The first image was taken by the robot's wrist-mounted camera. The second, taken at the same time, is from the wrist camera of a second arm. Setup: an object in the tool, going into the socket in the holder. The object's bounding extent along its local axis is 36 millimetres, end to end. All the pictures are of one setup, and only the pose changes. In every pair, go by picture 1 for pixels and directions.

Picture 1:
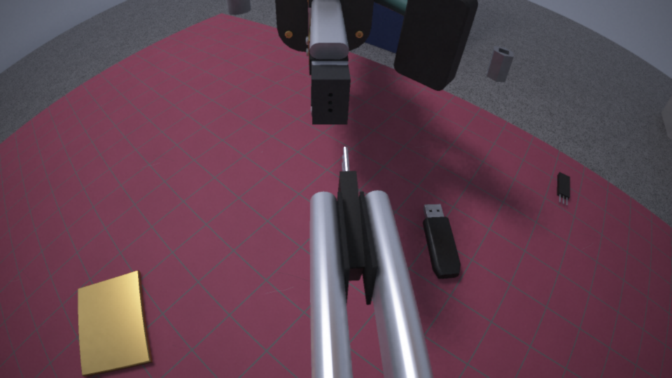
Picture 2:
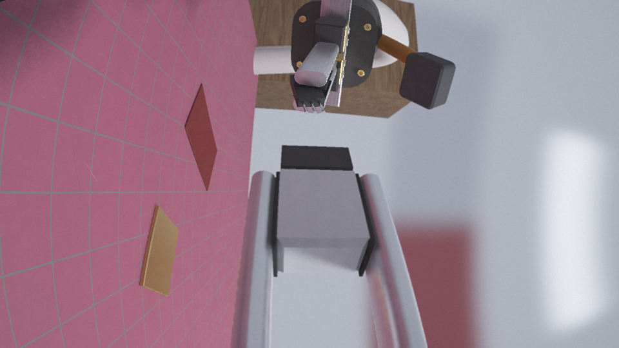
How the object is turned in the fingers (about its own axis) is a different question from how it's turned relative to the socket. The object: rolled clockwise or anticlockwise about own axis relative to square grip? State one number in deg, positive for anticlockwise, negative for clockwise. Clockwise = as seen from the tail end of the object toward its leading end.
0.0
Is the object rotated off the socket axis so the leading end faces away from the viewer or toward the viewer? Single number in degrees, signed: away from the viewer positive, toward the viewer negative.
-7.4
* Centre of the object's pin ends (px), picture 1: (344, 155)

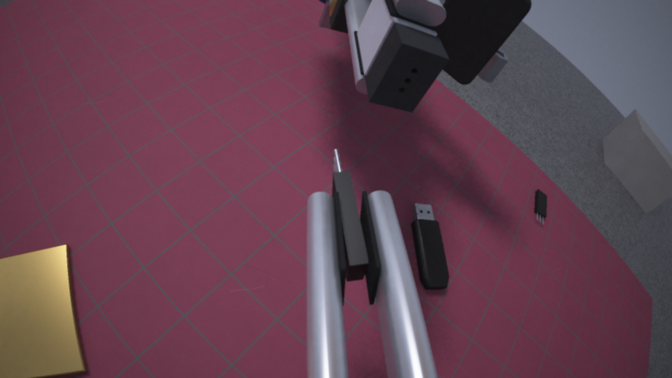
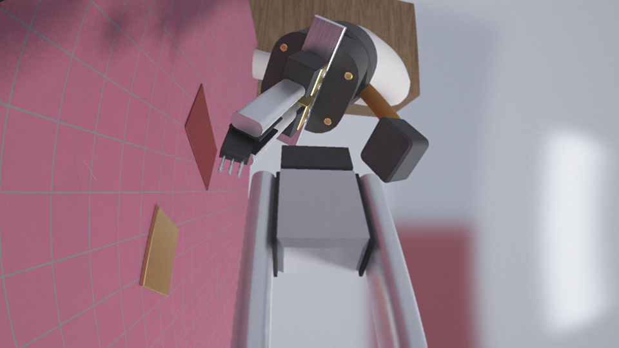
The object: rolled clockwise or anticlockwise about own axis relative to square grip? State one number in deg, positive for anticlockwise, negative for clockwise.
0.1
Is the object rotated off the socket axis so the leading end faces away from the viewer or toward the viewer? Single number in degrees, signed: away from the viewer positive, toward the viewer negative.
1.4
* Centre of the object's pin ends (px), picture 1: (335, 158)
